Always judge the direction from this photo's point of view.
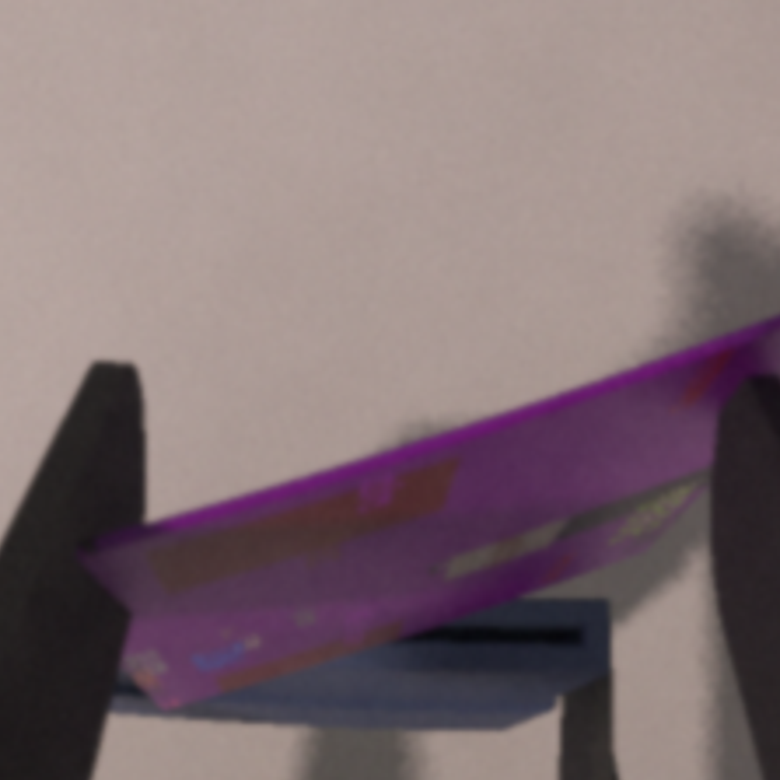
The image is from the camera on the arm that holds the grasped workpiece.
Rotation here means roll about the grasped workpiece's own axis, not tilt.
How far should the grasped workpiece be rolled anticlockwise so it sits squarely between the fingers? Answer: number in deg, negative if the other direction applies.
-20
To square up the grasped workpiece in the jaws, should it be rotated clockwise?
yes
